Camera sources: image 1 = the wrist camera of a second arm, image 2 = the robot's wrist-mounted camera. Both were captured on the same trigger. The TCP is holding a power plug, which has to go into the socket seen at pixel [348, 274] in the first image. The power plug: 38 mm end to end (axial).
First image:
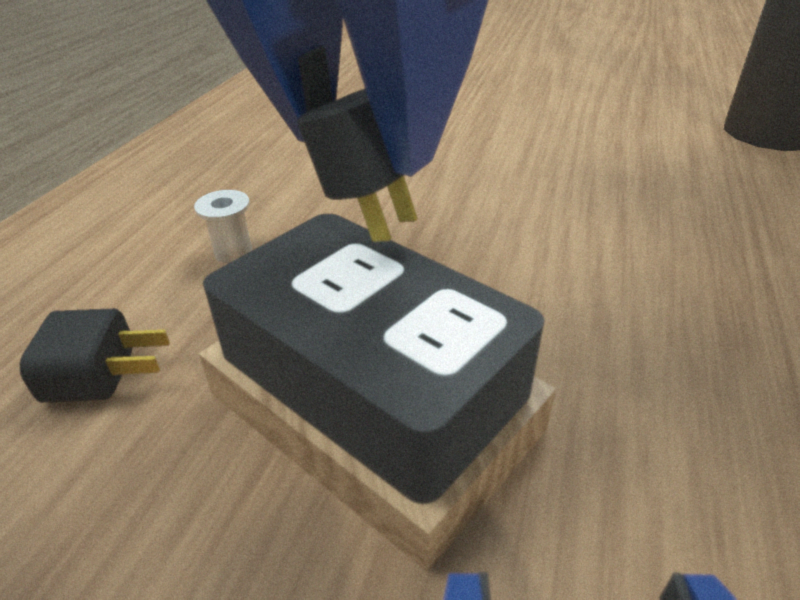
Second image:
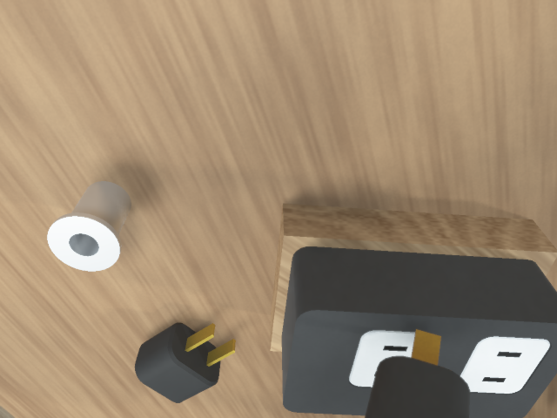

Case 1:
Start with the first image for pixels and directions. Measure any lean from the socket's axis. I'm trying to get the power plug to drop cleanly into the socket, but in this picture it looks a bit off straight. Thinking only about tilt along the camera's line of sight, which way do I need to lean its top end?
Toward the camera
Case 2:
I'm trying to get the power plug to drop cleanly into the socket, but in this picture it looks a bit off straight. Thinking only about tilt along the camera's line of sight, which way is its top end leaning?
Away from the camera
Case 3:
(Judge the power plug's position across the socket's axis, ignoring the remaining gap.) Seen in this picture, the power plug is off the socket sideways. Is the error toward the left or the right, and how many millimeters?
Toward the right, 14 mm
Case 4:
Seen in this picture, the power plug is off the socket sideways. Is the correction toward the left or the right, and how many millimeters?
Toward the left, 14 mm
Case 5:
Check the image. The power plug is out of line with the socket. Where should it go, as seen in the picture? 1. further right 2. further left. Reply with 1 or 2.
2
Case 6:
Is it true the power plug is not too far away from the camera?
No
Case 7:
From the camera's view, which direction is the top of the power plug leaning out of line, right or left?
Left
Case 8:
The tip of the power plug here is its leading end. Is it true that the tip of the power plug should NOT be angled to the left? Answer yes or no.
no
